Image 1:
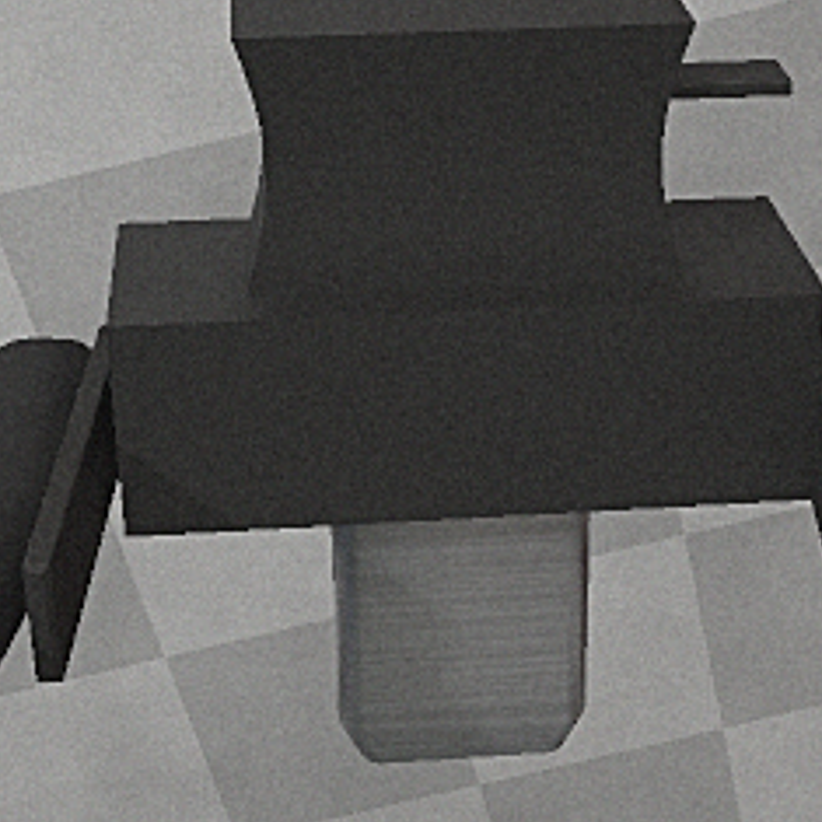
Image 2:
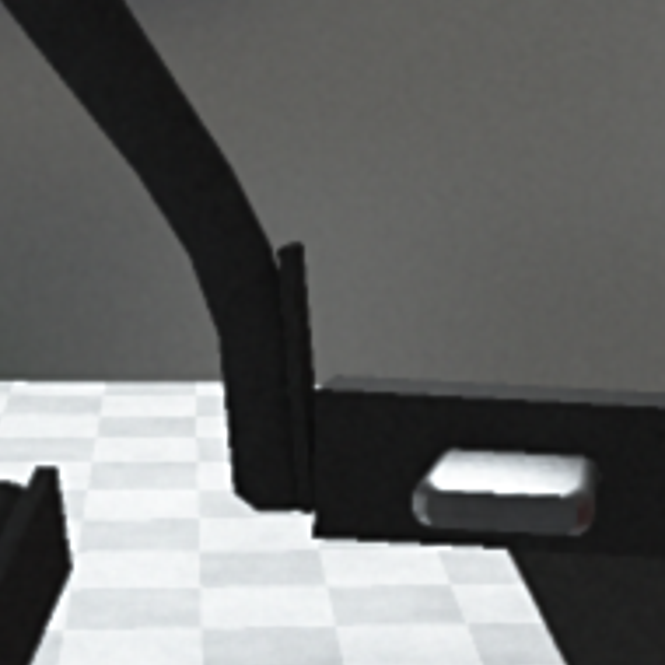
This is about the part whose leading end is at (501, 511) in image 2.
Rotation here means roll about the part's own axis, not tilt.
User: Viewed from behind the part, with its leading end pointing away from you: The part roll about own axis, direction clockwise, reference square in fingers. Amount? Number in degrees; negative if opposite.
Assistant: -6
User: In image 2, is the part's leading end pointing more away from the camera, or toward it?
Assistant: toward
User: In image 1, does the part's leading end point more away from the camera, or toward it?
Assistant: away
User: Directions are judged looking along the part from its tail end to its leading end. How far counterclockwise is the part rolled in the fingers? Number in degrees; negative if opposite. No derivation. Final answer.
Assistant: 6
